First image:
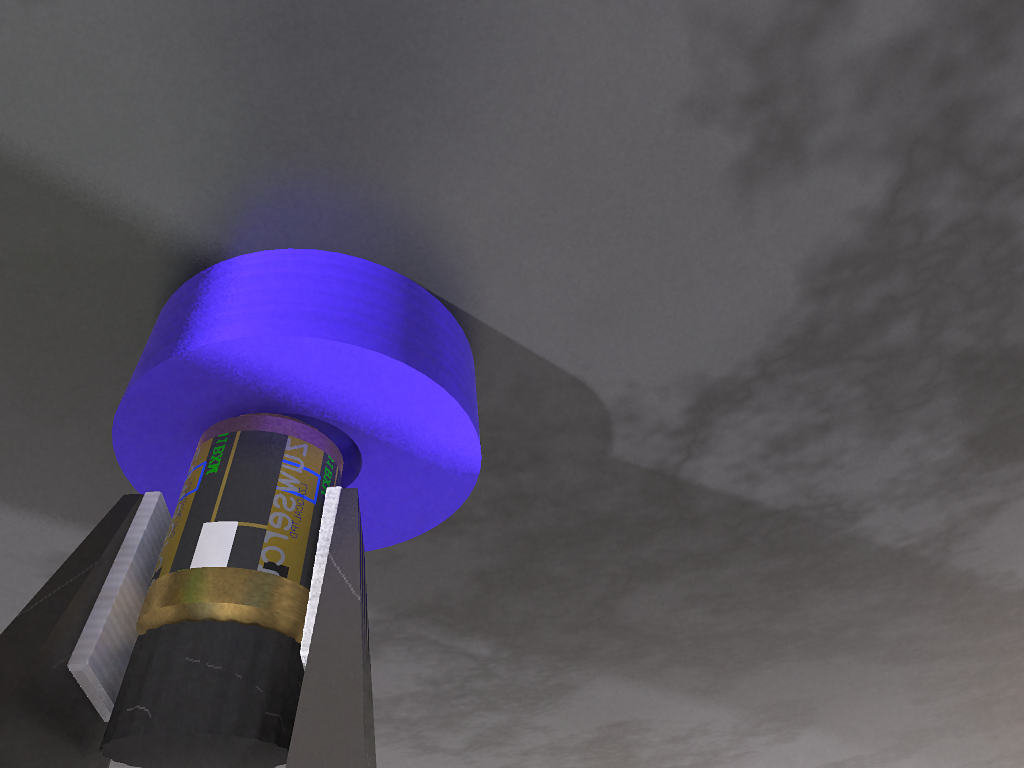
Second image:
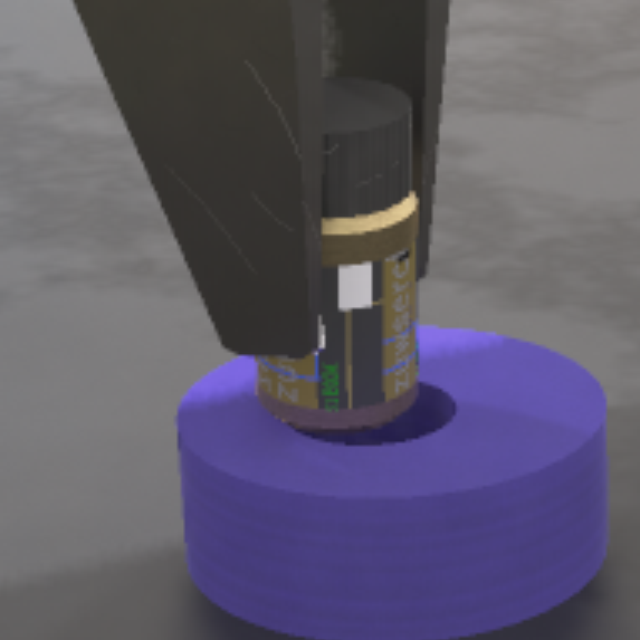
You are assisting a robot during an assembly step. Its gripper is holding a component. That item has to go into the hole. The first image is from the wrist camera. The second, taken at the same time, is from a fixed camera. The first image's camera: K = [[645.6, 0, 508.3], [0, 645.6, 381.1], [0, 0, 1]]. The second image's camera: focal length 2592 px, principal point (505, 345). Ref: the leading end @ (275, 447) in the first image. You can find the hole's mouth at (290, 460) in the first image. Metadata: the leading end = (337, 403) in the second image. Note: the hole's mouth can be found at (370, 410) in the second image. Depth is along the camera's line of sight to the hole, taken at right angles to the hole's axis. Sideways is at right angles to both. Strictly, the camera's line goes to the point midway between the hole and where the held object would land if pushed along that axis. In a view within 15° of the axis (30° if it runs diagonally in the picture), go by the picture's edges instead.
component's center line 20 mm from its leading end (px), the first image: (247, 561)
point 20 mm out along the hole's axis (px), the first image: (270, 566)
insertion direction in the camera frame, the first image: [-0.09, -0.71, 0.70]
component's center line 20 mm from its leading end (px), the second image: (335, 273)
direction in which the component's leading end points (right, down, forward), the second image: [-0.01, 0.90, 0.44]
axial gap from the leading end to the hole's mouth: 0.8 mm
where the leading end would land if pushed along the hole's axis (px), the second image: (338, 409)
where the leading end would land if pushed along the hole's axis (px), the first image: (276, 443)
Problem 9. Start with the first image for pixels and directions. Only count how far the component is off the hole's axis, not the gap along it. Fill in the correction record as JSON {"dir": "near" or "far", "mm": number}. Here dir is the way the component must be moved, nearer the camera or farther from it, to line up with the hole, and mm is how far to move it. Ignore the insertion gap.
{"dir": "far", "mm": 3.8}
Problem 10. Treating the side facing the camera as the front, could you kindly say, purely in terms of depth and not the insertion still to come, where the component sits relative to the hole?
In front of it
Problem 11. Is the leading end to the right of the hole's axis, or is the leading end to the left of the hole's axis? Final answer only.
left
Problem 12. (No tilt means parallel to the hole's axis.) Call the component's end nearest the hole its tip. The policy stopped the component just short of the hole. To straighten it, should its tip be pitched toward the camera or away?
Its tip should be pitched away from the camera.
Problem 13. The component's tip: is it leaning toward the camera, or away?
toward
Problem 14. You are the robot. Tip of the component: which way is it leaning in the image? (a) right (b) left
a
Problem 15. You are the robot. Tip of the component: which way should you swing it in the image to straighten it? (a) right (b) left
b
